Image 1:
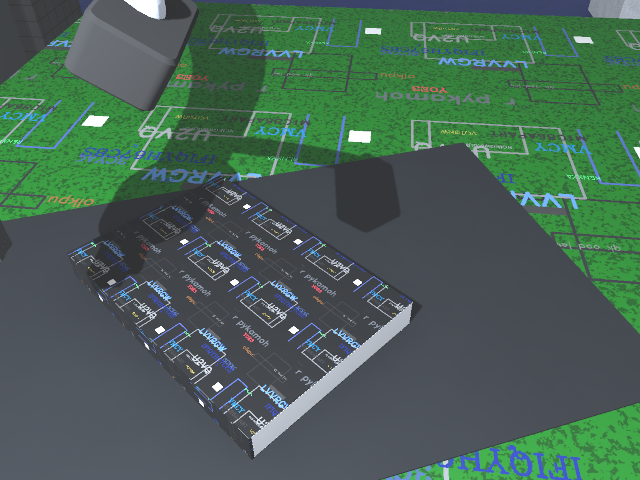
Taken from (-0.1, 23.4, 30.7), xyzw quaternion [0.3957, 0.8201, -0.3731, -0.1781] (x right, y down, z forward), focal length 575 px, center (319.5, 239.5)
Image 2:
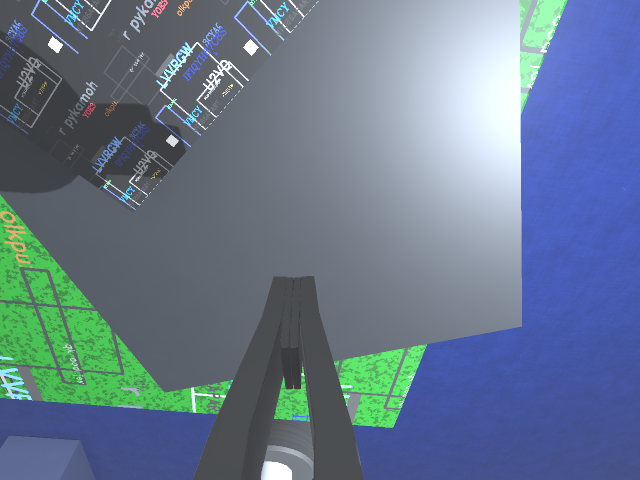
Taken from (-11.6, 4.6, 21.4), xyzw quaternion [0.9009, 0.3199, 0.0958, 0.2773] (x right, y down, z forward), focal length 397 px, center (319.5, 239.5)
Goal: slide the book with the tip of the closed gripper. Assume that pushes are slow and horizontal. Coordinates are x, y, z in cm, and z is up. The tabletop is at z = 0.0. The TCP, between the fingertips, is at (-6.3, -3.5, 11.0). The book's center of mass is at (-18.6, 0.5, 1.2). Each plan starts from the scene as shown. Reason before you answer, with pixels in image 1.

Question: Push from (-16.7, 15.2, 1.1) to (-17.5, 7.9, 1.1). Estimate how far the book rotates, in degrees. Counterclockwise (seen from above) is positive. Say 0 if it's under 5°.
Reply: Center of mass: (233, 287)
Path: (390, 421) to (303, 349)
Looking along the push, its line passes 0.2 cm left of the center of mass.
That leaves almost no lever to turn it.
Answer: 0

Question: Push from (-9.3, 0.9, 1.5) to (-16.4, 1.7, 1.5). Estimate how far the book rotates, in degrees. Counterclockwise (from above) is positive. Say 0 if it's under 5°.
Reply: Center of mass: (233, 287)
Path: (128, 370) to (221, 309)
Looking along the push, its line passes 1.4 cm right of the center of mass.
Pushing on the right turns it counterclockwise.
Answer: 11

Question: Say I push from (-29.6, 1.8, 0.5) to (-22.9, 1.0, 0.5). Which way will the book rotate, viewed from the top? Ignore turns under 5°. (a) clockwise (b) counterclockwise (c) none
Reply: Center of mass: (233, 287)
Path: (340, 224) to (278, 265)
The line of the push goes through the center of mass.
That leaves almost no lever to turn it.
Answer: c
